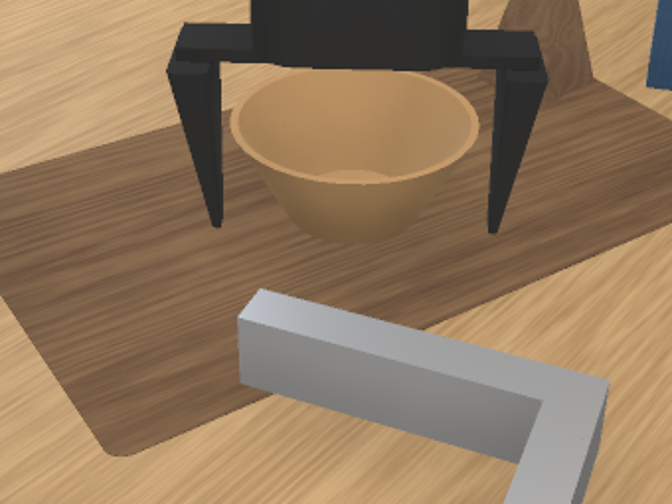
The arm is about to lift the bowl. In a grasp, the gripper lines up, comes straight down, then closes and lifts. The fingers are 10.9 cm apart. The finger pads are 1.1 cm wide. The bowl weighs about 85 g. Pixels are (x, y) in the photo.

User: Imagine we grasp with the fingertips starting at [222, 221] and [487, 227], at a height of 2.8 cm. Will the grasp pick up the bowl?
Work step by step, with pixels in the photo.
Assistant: Way in: clear.
The fingers overlap it by 1.8 cm from their tips.
They only catch its edge, so the first finger pushes it aside.
Answer: No.
